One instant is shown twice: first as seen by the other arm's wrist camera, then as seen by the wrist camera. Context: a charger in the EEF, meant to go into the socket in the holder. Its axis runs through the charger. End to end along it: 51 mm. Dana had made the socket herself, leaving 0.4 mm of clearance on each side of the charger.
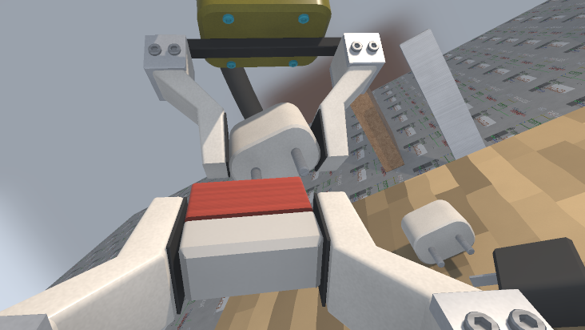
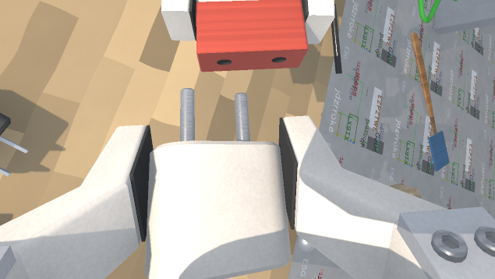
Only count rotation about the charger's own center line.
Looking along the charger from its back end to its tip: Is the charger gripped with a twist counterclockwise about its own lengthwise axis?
no
